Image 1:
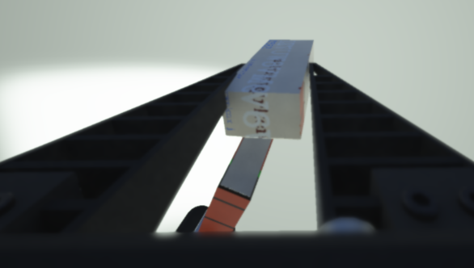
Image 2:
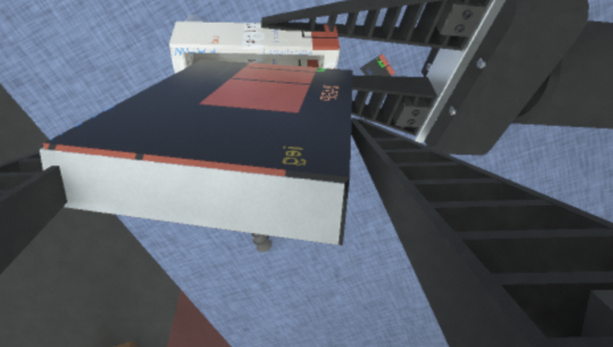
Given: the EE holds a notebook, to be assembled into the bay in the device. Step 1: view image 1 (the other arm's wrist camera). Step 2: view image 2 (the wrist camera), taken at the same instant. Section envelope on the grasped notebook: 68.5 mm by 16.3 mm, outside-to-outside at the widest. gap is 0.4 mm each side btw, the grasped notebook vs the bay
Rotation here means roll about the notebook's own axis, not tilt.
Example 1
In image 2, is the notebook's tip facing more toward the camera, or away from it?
away
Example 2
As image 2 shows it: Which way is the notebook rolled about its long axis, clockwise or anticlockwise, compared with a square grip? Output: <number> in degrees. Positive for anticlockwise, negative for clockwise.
-4
